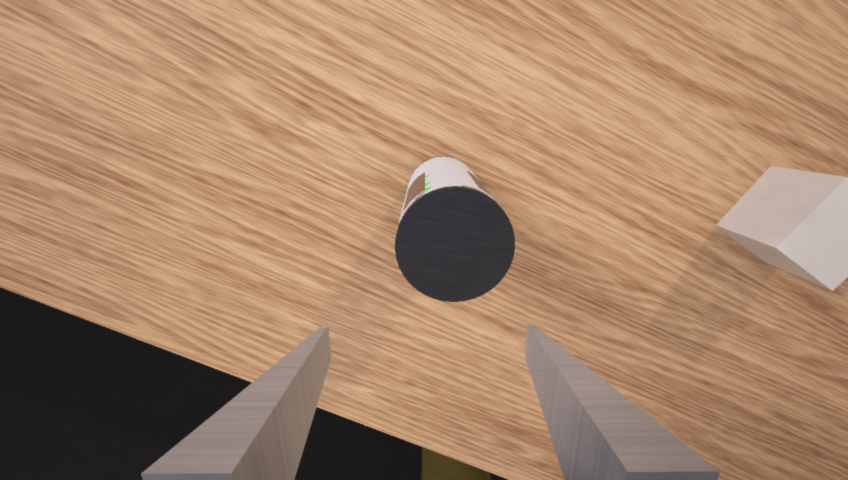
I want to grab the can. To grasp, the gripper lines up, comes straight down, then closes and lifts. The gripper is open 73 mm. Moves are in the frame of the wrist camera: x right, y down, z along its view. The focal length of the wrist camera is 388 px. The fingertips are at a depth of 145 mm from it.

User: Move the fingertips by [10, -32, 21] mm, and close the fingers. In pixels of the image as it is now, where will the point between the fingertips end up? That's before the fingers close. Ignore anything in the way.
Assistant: [449, 253]

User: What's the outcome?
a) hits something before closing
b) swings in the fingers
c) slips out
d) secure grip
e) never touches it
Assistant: e

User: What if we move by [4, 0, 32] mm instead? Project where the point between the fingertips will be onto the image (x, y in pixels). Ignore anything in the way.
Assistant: [435, 322]

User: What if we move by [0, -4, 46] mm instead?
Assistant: [426, 307]

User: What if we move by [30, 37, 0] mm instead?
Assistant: [507, 438]
